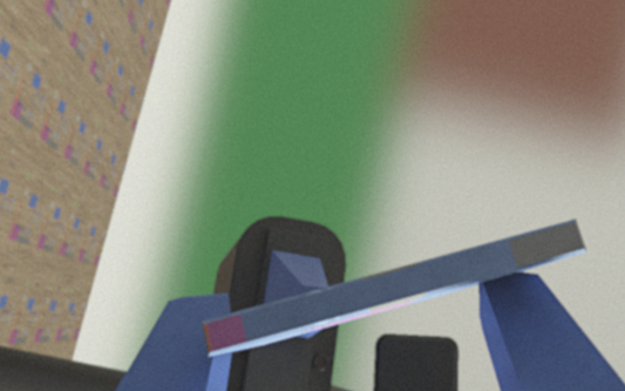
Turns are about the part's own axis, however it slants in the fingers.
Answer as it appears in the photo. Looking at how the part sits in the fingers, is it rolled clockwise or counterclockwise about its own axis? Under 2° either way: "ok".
counterclockwise
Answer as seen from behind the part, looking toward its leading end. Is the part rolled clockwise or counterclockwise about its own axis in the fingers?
counterclockwise
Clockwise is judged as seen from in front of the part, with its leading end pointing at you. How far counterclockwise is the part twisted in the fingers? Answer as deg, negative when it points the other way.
-10.9
